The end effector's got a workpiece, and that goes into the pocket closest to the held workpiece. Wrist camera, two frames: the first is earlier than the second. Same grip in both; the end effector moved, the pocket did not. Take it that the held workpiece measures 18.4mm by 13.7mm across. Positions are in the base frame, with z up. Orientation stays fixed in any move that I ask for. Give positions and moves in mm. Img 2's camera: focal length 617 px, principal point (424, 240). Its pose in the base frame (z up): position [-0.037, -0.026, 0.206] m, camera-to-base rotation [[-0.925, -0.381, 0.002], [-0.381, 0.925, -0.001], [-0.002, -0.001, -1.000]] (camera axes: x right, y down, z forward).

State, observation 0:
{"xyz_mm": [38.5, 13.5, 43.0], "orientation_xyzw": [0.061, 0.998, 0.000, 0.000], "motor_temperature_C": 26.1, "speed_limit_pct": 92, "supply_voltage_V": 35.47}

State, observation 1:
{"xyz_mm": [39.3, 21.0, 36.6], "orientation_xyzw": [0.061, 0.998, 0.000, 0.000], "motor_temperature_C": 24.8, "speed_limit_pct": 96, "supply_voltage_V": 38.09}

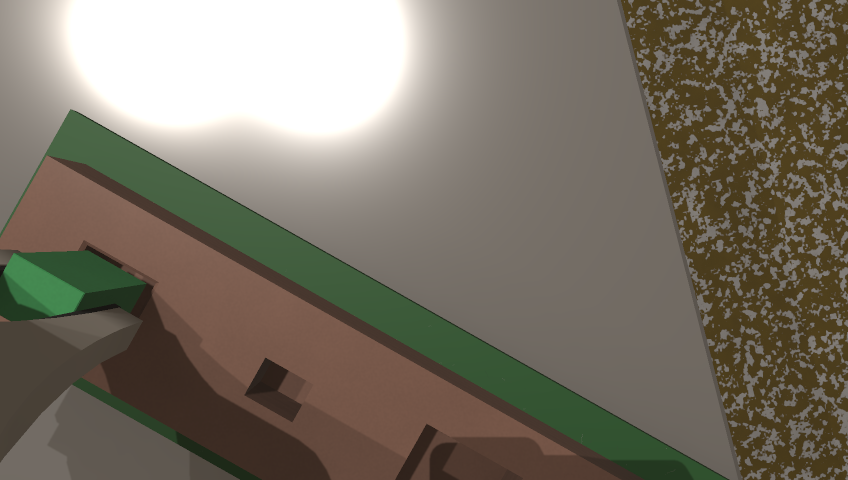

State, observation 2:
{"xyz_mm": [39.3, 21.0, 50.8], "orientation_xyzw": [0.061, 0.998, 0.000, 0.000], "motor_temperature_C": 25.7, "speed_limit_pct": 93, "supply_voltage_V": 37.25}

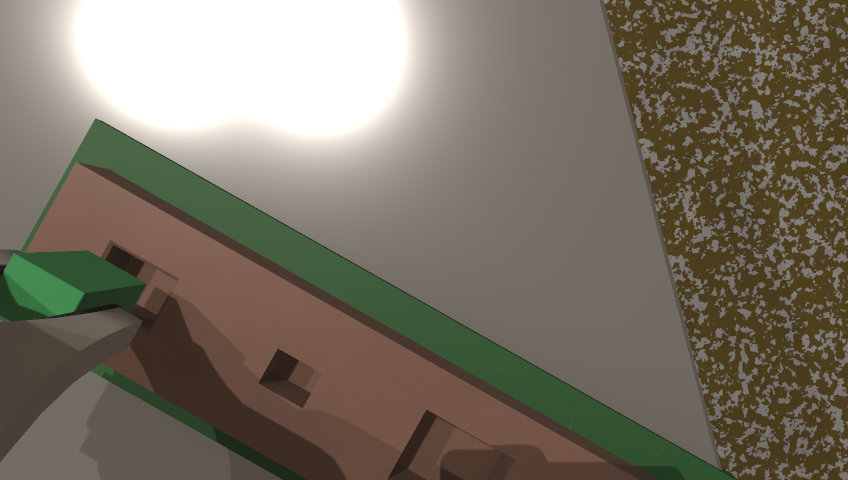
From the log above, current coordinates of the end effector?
[39.3, 21.0, 50.8]

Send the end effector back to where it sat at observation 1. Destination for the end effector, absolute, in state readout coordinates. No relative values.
[39.3, 21.0, 36.6]

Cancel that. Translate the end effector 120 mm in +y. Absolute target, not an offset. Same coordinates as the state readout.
[39.3, 141.0, 50.8]
